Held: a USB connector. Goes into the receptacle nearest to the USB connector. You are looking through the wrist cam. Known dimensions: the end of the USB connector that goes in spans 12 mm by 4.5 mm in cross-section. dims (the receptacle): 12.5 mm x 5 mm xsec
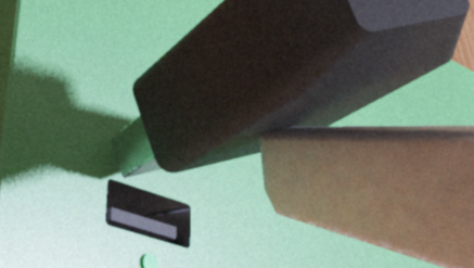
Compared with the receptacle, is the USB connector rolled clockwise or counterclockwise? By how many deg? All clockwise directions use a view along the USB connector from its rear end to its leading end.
Counterclockwise, 22.3 deg
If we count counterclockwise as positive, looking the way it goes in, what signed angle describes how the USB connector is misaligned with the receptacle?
22.3°
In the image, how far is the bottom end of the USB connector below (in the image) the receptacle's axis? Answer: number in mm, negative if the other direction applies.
-6.5
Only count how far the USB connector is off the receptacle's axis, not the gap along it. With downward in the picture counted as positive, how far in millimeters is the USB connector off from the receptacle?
-6.5 mm
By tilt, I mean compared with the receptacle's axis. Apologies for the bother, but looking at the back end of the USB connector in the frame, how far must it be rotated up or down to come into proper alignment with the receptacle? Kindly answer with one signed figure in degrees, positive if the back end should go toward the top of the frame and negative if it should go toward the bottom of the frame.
-8.2°
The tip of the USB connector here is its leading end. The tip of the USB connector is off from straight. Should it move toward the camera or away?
toward
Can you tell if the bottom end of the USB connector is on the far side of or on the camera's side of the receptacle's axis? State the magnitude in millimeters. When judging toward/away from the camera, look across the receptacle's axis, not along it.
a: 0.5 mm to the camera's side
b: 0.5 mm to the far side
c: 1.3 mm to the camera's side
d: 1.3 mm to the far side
d
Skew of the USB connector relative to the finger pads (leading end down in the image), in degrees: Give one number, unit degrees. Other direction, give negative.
+19.2
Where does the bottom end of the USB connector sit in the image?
(164, 147)
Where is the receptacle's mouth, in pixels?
(149, 214)
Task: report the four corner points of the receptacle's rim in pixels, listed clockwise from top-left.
(107, 177), (191, 205), (190, 249), (104, 224)
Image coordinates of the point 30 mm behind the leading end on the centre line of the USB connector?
(319, 41)
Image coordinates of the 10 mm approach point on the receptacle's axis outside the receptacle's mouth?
(218, 199)
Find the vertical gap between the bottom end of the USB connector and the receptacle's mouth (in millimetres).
3.5 mm
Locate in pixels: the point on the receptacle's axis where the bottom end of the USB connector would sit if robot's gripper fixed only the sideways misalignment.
(172, 209)
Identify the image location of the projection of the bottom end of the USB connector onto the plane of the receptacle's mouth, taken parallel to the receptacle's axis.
(142, 153)
